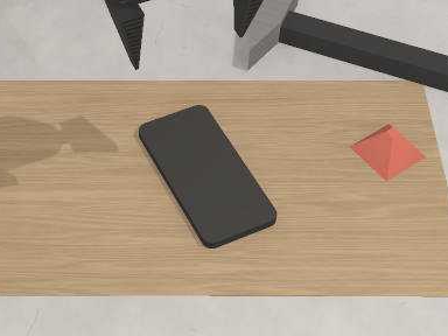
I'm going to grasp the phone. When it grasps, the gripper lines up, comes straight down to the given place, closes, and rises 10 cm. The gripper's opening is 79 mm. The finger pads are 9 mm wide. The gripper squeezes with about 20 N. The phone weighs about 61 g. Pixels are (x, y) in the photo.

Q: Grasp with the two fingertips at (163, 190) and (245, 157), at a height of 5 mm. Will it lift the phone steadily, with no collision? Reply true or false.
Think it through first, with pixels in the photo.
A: Way in: clear.
The fingers overlap it by 3 mm from their tips.
Width at the pads: 66 mm
Once gripped, the pads press on it head-on.
Weight: about 61 g
Center of mass: (205, 172), 2 mm horizontally from the middle of where it's gripped
The pads can hold that.
Answer: true
